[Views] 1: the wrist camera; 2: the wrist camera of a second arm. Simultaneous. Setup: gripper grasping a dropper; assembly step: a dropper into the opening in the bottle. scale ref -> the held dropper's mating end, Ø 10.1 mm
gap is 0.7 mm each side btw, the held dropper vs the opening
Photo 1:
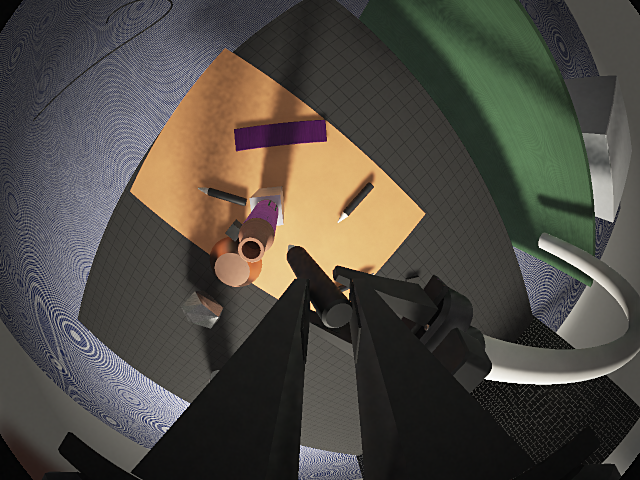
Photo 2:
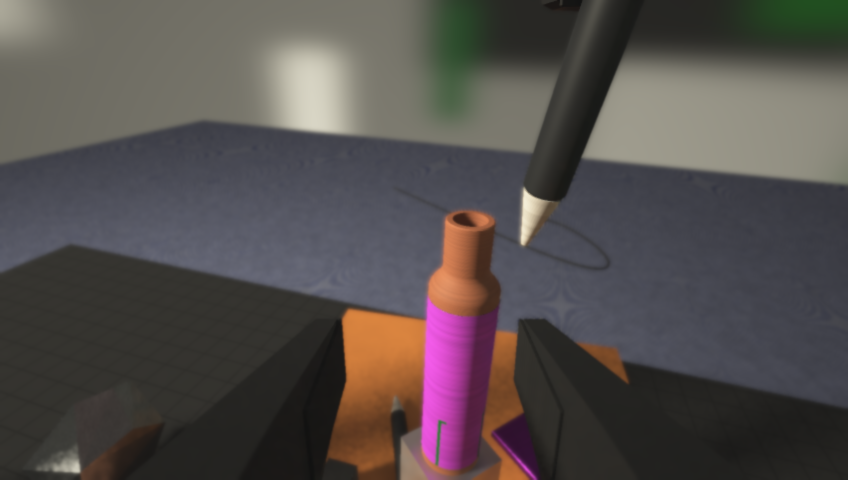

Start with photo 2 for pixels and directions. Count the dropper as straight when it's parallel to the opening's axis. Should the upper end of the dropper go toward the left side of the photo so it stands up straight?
Yes

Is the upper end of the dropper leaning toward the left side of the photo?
No

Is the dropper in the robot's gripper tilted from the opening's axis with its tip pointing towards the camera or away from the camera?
away

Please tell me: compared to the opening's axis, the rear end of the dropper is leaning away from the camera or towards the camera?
towards

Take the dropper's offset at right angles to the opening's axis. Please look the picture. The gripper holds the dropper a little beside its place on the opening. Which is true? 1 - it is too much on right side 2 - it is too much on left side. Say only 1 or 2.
1

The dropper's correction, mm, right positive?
-16.4 mm

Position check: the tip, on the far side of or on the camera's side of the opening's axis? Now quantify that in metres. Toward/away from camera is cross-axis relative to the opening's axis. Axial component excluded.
camera's side, 0.0163 m

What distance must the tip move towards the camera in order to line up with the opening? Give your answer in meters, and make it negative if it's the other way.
-0.0163
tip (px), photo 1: (289, 246)
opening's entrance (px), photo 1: (251, 250)
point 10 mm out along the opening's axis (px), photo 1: (248, 256)
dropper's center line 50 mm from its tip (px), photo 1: (316, 284)
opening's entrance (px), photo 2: (470, 219)
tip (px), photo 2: (524, 243)
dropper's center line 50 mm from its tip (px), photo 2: (595, 48)
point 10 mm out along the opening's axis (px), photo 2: (473, 189)
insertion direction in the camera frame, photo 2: [-0.03, 0.90, 0.44]
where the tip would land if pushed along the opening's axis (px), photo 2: (523, 248)
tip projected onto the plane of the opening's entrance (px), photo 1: (289, 245)

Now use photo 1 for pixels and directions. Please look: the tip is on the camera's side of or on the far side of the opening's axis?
camera's side

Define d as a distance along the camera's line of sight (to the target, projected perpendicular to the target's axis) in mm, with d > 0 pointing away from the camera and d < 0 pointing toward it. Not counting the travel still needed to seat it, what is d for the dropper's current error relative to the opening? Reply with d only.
-7.5
